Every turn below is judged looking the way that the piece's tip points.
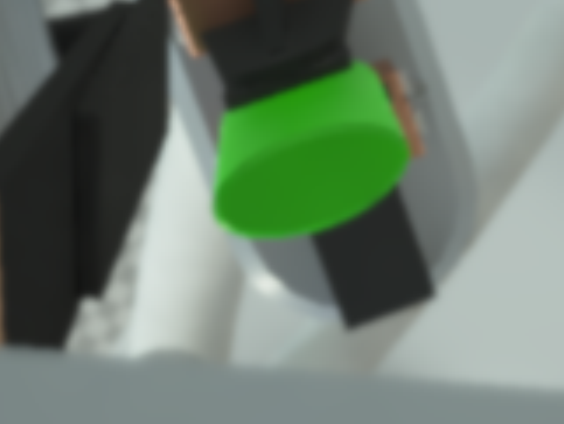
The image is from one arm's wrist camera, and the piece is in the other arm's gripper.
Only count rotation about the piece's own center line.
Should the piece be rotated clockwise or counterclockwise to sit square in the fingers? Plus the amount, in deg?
0.0°
